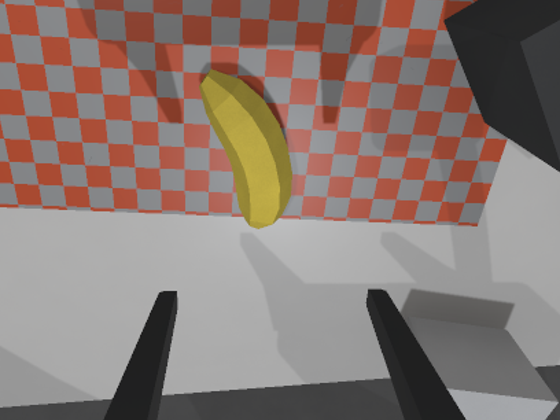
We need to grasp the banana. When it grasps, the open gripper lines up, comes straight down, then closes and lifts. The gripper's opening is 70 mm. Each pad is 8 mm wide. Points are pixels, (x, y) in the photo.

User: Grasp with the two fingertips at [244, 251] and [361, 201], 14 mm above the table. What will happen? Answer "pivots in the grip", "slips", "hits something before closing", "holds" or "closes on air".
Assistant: closes on air
